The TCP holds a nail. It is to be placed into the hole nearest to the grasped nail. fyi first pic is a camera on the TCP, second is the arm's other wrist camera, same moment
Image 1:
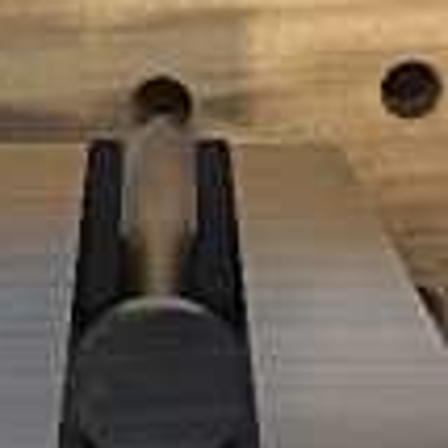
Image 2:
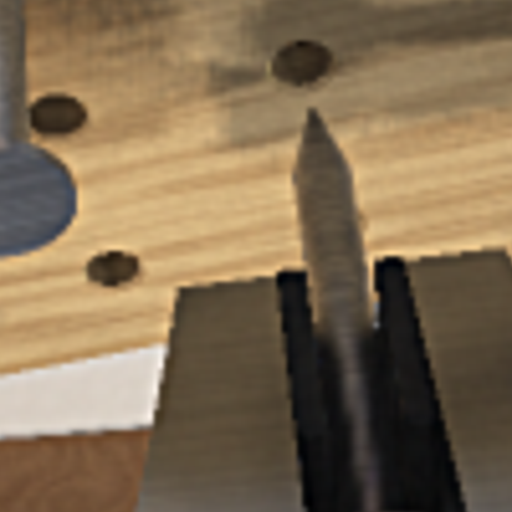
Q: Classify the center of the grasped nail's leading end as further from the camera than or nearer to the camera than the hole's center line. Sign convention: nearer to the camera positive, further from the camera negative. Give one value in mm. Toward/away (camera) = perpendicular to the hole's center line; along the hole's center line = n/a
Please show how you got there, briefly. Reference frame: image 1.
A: Image 1: tip at [158, 119], hole at [162, 107]
Image 2: tip at [312, 111], hole at [302, 68]
Let g be the gap along the axis, d the offset away from image 1's camera, and s the offset to the right in image 1
s ≈ -0.2 mm
In image 1 it looks 1.0 mm out along the axis: 0.34 g + 0.94 d = 1.0
In image 2 it looks 3.7 mm out along the axis: 0.7 g - 0.7 d - 0.11 s = 3.7
Solving: g = 4.6 mm, d = -0.6 mm
Final answer: 0.6
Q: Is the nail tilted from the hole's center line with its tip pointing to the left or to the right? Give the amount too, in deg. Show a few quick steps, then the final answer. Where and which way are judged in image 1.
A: Tip at [158, 119]
30 mm back along its center line: [158, 284]
If it were straight, that would be at [142, 281]
The difference has a component of 16.3 px to the right
At about 15.51 px/mm, that's 16.3 / 15.51 = 1.1 mm
Its rear end leans asin(1.1 / 30) = 2° that way, so its tip points to the left
Final answer: 2° left
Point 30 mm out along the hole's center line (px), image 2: [359, 352]
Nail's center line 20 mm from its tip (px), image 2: [340, 300]
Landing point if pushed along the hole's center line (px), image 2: [304, 72]
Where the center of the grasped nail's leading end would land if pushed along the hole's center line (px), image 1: [160, 100]
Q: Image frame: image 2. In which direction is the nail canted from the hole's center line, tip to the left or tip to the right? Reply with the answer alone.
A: Right
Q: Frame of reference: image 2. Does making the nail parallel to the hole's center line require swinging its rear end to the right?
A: Yes
